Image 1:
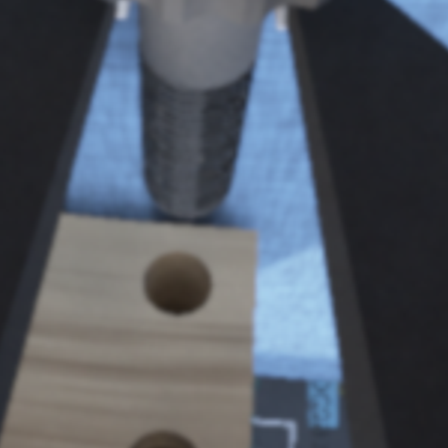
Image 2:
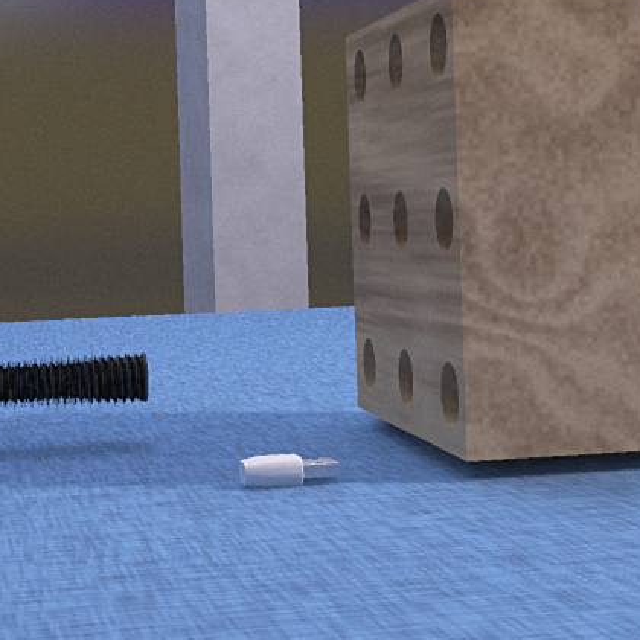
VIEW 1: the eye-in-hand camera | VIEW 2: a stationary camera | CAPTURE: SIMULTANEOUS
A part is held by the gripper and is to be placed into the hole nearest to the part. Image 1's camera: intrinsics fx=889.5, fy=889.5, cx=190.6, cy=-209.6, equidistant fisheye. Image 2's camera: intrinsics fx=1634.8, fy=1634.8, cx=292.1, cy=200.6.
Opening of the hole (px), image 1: (177, 283)
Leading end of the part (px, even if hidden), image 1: (188, 176)
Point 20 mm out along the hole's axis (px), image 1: (179, 265)
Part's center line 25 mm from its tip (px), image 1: (192, 129)
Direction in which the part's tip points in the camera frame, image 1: [-0.03, 0.73, 0.68]
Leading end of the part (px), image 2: (146, 377)
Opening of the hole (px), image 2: (369, 364)
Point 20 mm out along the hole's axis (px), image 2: (319, 367)
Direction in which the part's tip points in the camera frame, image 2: [0.98, -0.03, 0.19]
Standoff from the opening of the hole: 88.6 mm
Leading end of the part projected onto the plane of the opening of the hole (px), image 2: (369, 366)
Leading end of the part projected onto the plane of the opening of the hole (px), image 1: (177, 281)
